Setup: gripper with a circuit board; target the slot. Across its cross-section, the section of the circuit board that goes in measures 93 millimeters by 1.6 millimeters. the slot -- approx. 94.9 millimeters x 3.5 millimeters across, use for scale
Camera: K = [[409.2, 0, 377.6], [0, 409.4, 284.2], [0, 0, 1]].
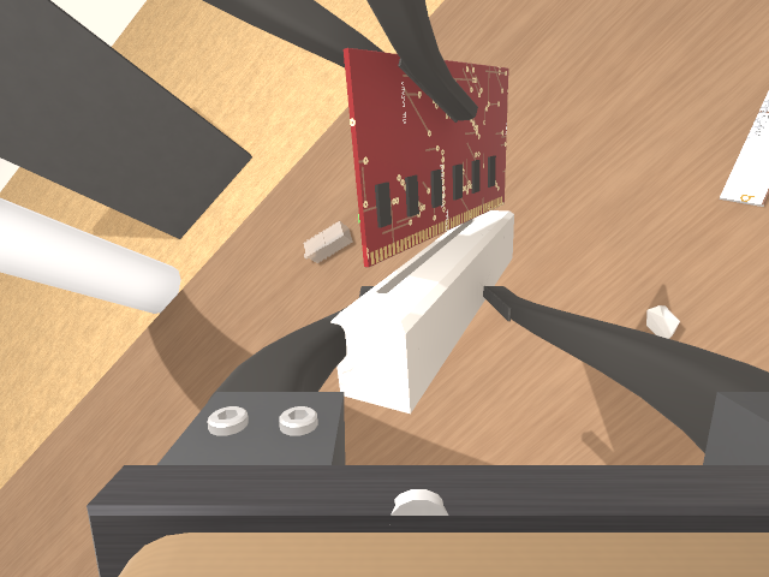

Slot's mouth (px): (441, 244)
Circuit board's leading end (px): (449, 228)
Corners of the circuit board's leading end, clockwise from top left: (369, 264), (498, 205), (502, 205), (373, 265)
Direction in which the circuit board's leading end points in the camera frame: [0.08, 0.93, 0.36]
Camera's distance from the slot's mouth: 14.9 cm
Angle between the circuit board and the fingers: 61.7°
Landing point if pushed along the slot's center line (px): (450, 242)

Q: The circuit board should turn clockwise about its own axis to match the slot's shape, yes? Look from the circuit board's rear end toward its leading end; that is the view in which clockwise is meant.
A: No

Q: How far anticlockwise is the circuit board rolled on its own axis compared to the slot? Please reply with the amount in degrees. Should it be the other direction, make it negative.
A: -10.7

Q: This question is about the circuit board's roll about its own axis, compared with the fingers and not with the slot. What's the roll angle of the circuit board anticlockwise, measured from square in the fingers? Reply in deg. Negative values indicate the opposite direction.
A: 2.9

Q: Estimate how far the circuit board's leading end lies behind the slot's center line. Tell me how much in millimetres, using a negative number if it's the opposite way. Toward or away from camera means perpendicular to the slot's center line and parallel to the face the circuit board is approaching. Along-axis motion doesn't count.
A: 1.6

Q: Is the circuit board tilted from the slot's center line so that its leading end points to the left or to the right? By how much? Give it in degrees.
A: 0.0°
